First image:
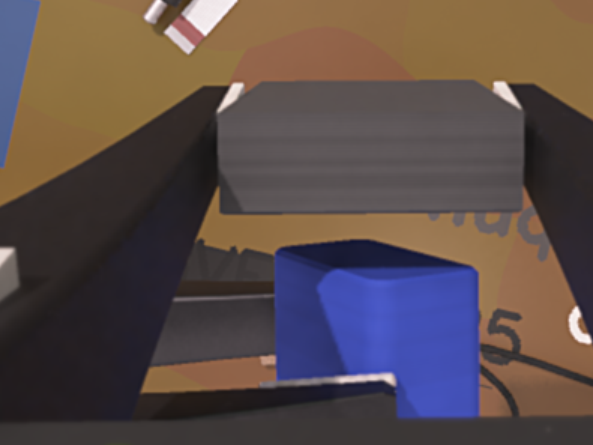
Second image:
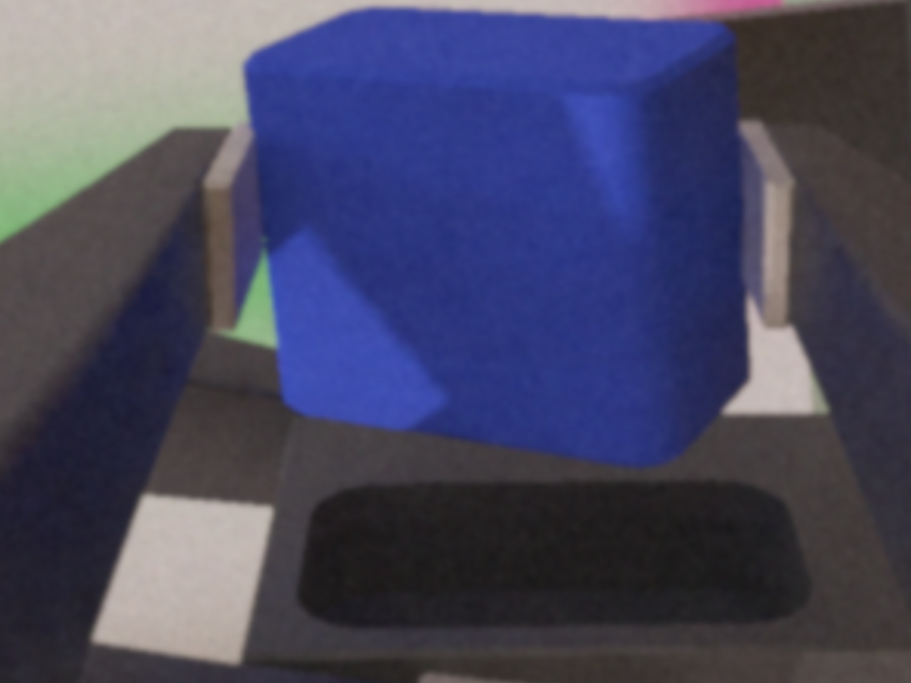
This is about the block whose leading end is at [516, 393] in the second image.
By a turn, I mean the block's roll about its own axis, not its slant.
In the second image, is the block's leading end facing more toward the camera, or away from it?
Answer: Away
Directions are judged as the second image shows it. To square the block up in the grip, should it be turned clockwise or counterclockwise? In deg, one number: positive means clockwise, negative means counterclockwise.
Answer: -30
